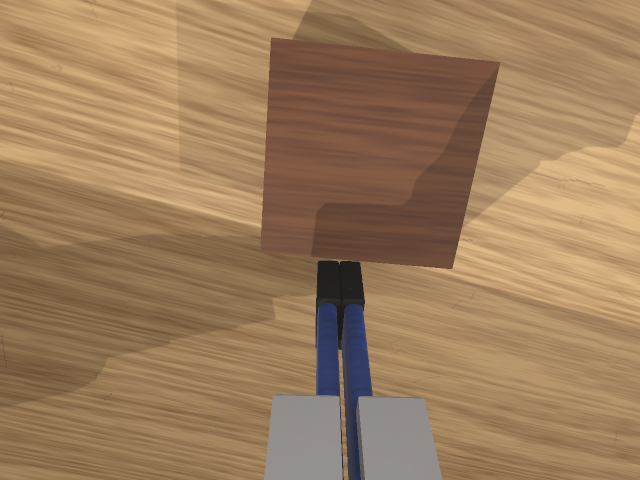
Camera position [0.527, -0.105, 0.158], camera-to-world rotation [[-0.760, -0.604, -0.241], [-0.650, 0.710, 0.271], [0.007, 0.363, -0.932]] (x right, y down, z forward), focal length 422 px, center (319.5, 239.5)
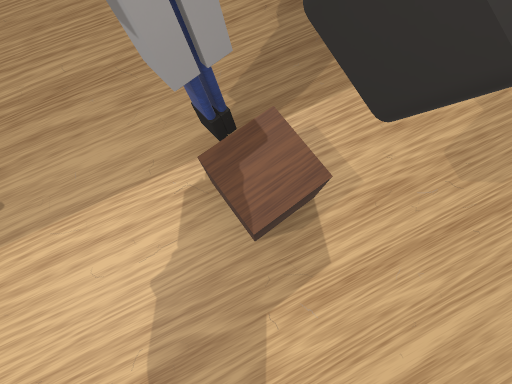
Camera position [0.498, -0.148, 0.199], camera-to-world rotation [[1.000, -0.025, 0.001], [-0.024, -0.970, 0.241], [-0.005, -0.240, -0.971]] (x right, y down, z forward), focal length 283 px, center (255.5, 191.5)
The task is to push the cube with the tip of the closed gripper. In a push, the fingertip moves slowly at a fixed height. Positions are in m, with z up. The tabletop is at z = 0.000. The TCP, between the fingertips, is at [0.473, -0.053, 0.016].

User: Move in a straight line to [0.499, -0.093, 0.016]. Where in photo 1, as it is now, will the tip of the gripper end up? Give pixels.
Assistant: [357, 162]

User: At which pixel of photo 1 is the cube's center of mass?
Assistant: [360, 148]

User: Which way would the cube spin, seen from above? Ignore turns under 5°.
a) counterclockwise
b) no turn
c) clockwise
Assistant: b
